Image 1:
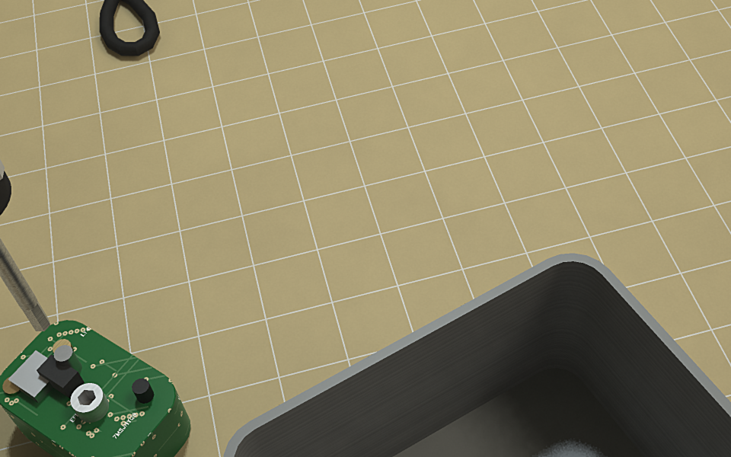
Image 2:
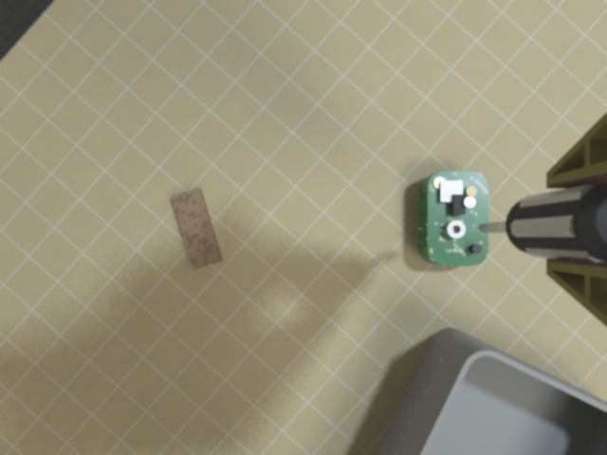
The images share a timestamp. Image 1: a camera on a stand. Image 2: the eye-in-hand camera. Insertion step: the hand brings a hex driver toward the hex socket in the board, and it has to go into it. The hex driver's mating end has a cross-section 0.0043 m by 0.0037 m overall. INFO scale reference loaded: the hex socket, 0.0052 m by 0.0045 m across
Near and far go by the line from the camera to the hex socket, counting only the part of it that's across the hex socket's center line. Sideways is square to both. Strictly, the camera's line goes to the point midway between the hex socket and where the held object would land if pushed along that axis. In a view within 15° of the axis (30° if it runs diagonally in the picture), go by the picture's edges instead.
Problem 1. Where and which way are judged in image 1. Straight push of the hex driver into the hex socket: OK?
Yes. It's lined up and straight, so guide it straight in.
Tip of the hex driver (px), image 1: (42, 325)
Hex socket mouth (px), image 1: (86, 397)
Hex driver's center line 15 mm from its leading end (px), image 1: (21, 291)
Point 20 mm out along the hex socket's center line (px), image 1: (63, 361)
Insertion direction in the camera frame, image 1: [0.07, 0.60, 0.80]
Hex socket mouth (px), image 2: (456, 229)
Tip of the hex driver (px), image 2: (482, 228)
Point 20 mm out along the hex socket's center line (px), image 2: (469, 228)
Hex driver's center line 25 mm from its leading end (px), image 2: (505, 226)
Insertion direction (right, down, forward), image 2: [0.00, 0.00, 1.00]
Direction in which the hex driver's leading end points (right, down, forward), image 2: [0.00, 0.00, 1.00]
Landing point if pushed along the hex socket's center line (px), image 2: (456, 229)
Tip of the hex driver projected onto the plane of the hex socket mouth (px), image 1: (87, 397)
